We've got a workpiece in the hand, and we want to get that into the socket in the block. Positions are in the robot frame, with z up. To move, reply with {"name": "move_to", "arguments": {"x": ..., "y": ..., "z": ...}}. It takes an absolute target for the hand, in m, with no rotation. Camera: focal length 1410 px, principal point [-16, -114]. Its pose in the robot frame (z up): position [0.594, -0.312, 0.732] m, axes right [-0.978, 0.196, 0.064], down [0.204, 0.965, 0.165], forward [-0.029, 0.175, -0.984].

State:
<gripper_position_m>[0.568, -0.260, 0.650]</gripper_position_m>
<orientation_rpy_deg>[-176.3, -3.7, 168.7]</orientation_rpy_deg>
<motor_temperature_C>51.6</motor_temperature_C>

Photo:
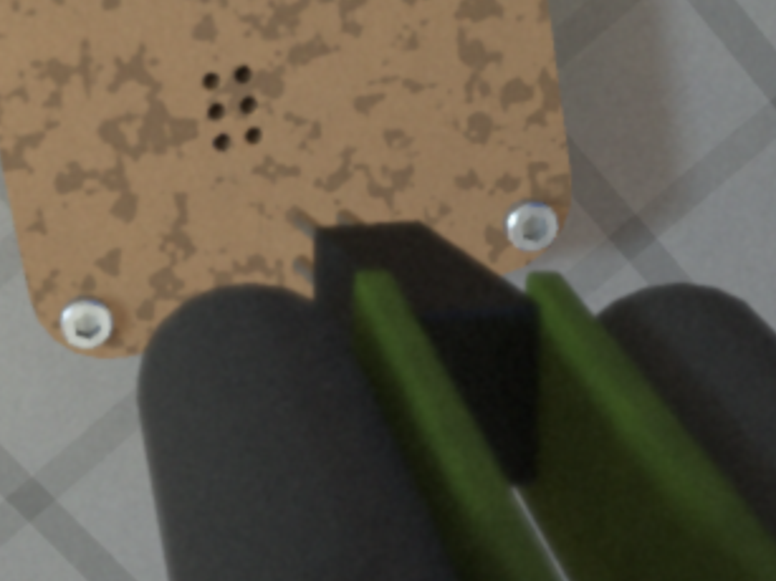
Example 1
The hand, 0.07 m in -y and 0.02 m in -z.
{"name": "move_to", "arguments": {"x": 0.568, "y": -0.330, "z": 0.630}}
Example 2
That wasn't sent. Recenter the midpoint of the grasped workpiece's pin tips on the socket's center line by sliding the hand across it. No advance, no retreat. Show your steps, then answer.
Now at [0.568, -0.260, 0.650]
Move by [-0.002, 0.002, 0.000]
x: 0.568 - 0.002 = 0.566
y: -0.260 + 0.002 = -0.258
z: 0.650 + 0.000 = 0.650
So: {"name": "move_to", "arguments": {"x": 0.566, "y": -0.258, "z": 0.650}}
